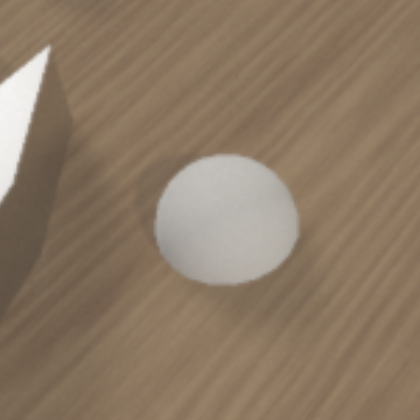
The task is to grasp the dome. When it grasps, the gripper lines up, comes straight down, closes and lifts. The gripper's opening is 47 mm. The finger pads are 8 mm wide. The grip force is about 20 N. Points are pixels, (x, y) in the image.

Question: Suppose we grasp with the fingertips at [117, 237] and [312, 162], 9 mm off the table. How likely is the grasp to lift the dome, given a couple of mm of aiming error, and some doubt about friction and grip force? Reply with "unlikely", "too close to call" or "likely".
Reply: too close to call
